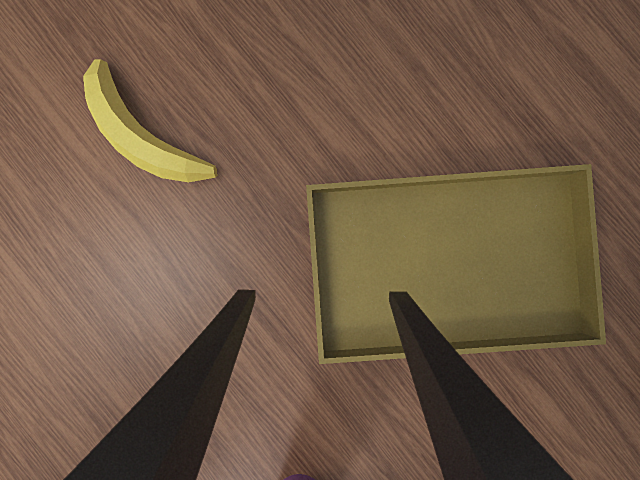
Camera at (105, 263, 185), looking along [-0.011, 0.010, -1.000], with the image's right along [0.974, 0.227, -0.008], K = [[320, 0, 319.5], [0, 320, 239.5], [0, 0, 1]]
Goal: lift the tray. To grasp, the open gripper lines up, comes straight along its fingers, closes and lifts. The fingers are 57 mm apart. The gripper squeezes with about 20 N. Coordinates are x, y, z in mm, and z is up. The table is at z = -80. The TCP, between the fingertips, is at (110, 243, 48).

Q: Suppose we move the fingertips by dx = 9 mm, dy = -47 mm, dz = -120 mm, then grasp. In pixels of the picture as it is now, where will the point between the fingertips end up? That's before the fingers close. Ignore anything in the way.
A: (319, 330)

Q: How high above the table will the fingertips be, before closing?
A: 8 mm

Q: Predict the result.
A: It's held firmly, and lifts cleanly.
